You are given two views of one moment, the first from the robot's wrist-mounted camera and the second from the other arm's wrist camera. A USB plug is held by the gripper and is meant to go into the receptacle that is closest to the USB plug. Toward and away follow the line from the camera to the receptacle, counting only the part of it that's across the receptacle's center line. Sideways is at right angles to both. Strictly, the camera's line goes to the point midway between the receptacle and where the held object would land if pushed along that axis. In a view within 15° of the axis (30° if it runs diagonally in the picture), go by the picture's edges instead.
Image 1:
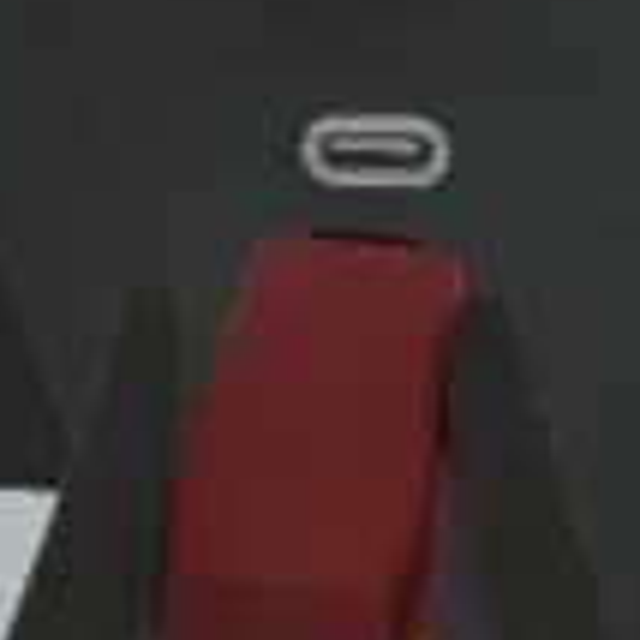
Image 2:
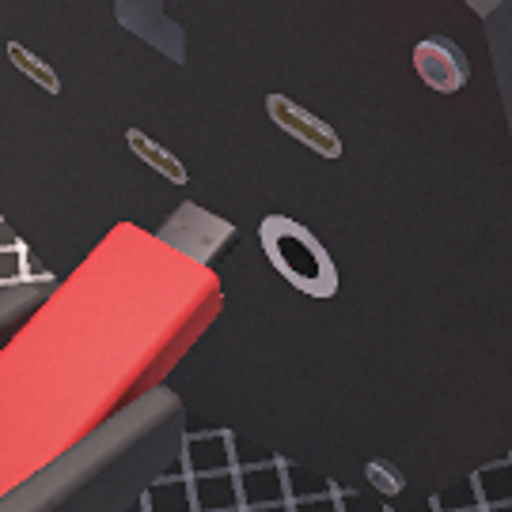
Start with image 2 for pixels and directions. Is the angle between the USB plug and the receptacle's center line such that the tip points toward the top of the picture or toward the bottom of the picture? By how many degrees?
Up, 9 degrees
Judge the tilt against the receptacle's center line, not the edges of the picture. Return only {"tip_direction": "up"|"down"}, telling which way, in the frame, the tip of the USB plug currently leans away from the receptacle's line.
{"tip_direction": "up"}
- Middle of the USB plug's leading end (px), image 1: (366, 250)
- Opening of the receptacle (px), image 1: (375, 151)
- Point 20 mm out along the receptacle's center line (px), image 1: (384, 299)
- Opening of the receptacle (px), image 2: (303, 125)
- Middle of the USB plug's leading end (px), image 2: (212, 217)
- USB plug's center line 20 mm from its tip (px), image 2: (96, 350)
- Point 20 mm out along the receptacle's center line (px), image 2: (179, 225)
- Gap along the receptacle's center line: 16.1 mm
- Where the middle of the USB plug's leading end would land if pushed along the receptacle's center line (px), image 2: (310, 137)
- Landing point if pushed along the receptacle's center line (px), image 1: (361, 135)
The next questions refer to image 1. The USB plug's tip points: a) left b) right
b
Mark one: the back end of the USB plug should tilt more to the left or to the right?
right
